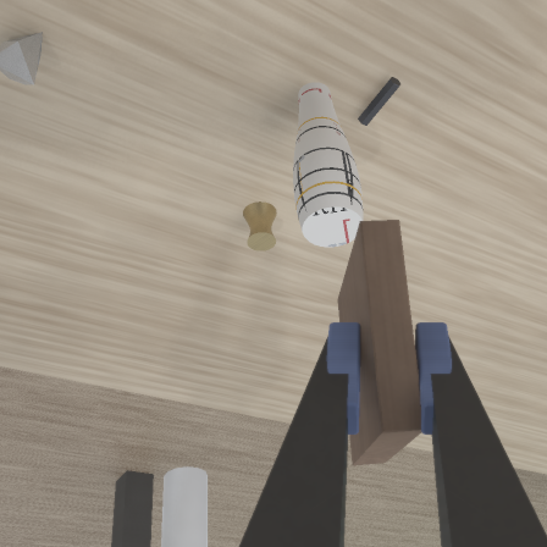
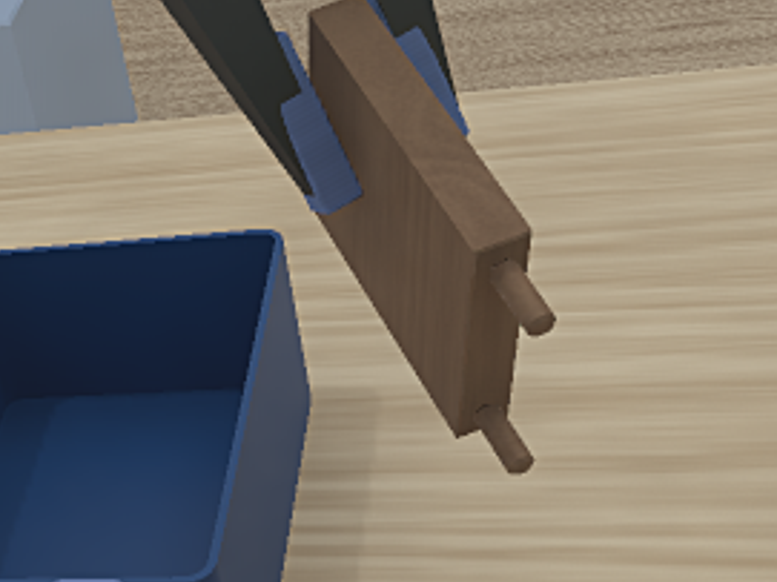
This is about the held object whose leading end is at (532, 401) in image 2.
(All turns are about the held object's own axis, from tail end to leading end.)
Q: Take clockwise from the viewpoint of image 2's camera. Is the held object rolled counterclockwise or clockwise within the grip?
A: clockwise
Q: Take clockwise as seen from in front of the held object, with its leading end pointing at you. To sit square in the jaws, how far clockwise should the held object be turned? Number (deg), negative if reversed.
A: -6
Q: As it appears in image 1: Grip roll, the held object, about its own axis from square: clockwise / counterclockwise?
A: counterclockwise
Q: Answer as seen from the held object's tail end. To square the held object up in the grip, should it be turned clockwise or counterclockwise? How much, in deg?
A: clockwise, 6 deg
